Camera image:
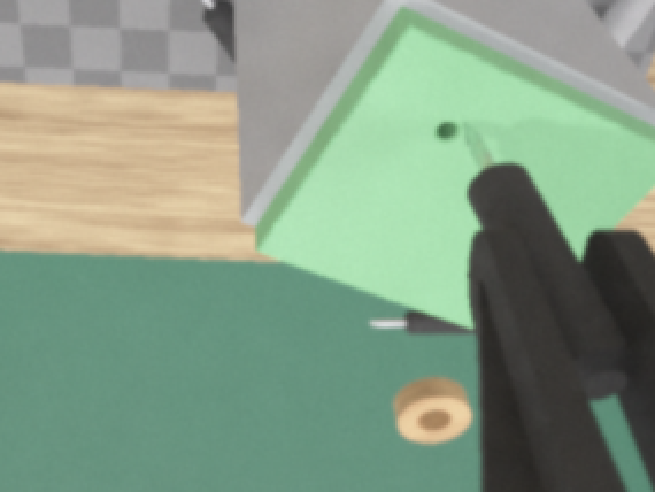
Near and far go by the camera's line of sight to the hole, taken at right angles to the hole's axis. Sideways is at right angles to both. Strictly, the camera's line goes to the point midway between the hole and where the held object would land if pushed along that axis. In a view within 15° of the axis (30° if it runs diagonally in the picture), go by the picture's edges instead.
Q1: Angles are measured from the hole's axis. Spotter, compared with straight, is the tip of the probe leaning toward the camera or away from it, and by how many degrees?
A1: Toward the camera, 6°

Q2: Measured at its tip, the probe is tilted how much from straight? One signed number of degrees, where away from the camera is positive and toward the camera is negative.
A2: -6°

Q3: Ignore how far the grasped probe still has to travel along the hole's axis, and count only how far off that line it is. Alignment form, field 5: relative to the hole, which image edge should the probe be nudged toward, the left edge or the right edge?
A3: Left edge

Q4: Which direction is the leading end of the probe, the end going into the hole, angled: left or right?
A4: left
